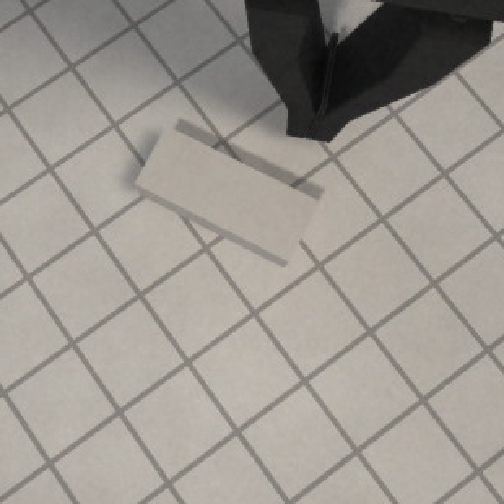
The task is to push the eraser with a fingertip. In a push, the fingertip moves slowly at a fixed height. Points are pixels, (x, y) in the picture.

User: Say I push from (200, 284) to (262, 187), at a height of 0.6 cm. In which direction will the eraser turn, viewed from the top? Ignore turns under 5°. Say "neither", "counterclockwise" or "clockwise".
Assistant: counterclockwise

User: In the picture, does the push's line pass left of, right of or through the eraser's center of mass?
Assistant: Right of it
